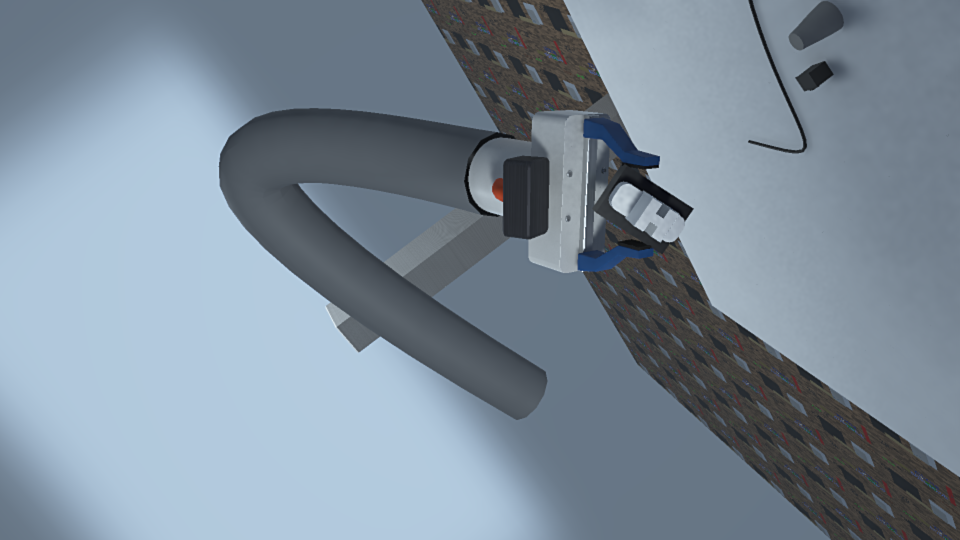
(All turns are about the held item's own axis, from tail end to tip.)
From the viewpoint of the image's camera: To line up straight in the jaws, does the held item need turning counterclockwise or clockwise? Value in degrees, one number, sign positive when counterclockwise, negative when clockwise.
31
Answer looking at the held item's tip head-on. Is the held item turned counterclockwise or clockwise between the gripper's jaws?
Clockwise
